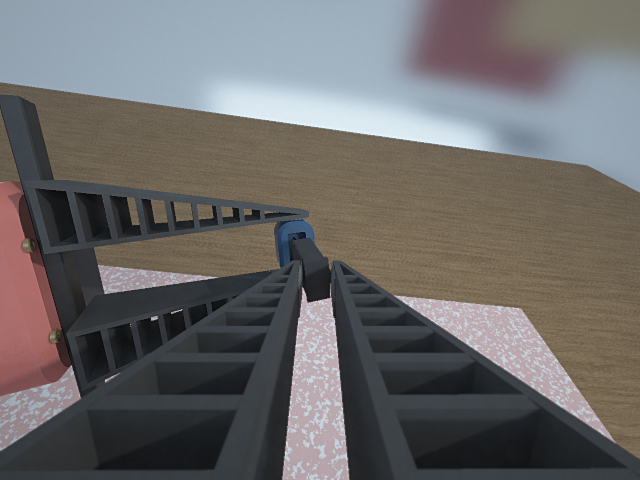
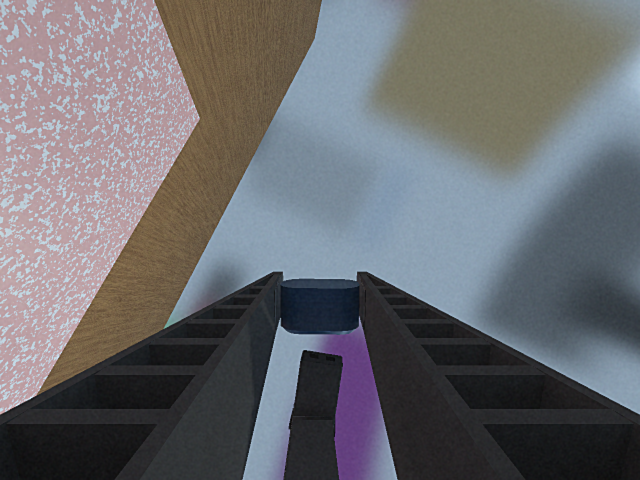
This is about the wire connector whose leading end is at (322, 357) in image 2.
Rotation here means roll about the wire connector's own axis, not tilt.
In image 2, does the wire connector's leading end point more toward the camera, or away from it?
Toward
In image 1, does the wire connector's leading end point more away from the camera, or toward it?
Away
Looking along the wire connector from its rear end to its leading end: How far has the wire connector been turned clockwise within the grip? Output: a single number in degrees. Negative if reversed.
-4
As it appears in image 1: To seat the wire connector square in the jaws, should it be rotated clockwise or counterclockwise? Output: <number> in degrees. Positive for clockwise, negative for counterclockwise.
4
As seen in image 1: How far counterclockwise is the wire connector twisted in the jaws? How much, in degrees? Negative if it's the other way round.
4
